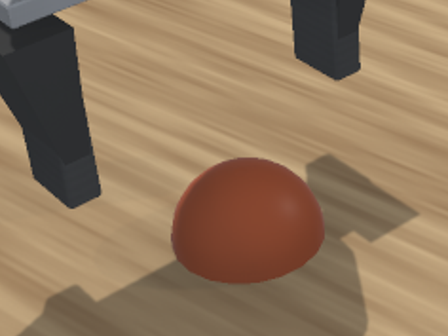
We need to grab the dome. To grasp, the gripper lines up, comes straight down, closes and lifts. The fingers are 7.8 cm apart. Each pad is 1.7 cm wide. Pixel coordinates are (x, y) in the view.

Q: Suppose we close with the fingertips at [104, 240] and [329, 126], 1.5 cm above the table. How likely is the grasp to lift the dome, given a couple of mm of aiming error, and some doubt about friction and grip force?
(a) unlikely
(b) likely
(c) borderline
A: a
